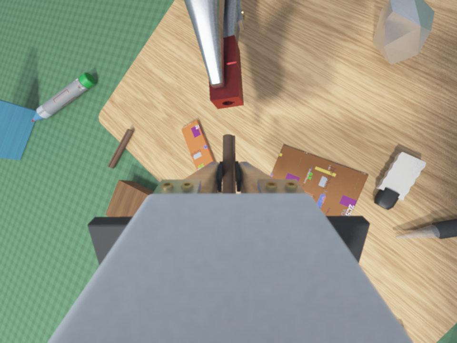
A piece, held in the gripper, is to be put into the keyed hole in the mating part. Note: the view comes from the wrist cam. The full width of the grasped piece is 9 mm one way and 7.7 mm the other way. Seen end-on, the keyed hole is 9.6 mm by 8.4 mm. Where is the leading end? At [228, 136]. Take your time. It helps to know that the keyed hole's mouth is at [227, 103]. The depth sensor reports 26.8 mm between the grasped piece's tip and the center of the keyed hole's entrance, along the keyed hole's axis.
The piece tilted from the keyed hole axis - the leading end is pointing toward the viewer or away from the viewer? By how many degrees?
away, 12 degrees

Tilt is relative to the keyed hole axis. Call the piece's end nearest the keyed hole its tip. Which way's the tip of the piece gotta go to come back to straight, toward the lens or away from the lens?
Toward

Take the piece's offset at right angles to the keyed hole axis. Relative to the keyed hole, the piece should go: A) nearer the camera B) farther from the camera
B

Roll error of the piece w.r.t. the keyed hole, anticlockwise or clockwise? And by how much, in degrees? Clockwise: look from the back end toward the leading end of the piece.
Hard to tell from this view: somewhere between 23 degrees clockwise and 15 degrees anticlockwise. I'd look again from closer, or from another side.

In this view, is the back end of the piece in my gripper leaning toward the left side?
Yes

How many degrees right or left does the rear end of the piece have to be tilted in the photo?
3° right.

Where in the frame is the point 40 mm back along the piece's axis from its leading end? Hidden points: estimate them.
[228, 191]

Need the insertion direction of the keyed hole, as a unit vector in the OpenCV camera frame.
[-0.07, -0.99, 0.09]

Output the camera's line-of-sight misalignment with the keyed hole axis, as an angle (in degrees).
69 degrees

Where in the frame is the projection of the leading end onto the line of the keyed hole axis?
[229, 138]

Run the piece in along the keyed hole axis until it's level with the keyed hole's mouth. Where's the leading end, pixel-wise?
[225, 100]

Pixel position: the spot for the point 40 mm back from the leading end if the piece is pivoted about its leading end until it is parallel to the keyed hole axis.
[231, 192]

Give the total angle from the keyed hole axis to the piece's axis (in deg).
13 degrees
